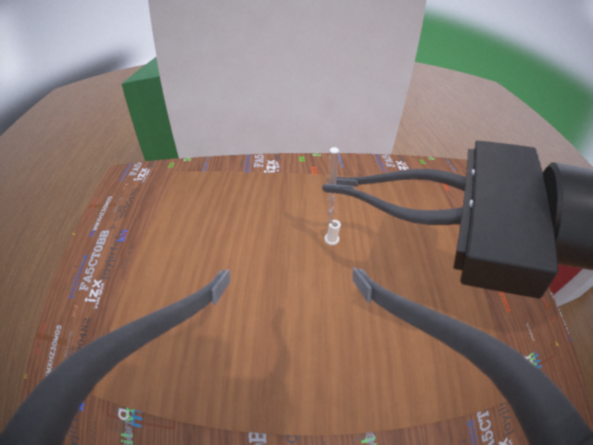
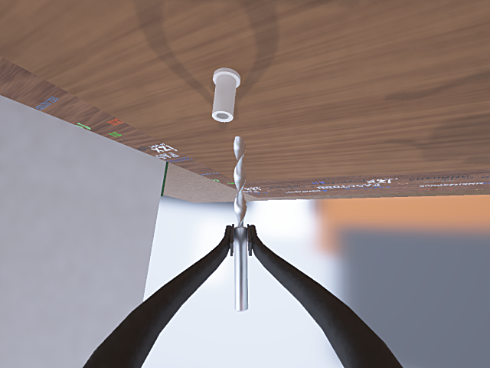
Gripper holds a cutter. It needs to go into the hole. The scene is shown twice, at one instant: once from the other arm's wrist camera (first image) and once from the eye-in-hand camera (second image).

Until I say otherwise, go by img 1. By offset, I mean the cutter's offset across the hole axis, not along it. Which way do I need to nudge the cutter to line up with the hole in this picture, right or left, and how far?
Right, 5.4 mm
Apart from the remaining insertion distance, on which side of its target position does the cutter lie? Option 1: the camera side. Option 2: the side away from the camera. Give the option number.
1
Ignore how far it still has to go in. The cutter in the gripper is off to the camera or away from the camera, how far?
To the camera, 9.4 mm.
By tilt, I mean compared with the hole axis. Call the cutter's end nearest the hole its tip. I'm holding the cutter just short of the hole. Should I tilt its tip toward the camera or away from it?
Toward the camera.
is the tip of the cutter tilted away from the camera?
yes
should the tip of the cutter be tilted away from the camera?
no
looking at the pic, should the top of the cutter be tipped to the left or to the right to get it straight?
right
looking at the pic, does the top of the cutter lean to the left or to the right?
left
